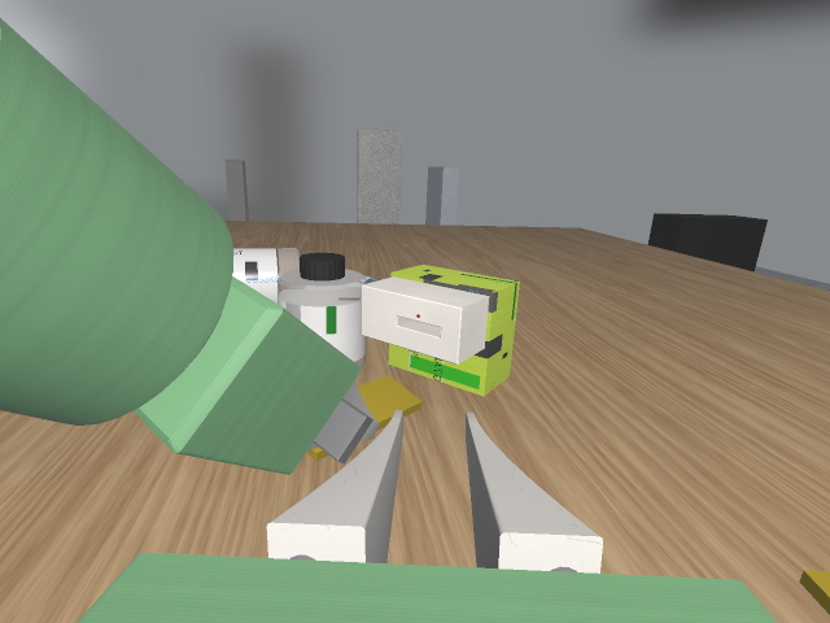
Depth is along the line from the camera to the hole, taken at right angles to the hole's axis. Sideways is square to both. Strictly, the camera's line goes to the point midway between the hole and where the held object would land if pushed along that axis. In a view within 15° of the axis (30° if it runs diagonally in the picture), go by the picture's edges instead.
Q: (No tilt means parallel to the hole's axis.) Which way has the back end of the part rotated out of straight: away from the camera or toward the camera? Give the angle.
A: Away from the camera, 6°
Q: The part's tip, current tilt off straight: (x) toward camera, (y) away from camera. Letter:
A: x
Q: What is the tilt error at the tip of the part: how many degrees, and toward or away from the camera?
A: 6° toward the camera
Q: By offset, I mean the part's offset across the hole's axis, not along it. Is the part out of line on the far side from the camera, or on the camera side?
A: On the far side from the camera, 23.1 mm.
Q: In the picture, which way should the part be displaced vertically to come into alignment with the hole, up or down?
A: Up
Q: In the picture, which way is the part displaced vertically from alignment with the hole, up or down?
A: Down
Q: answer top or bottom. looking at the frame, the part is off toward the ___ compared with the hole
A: bottom
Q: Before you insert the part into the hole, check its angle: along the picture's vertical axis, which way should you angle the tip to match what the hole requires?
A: Up
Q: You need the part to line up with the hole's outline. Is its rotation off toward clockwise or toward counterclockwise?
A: It's off toward clockwise.
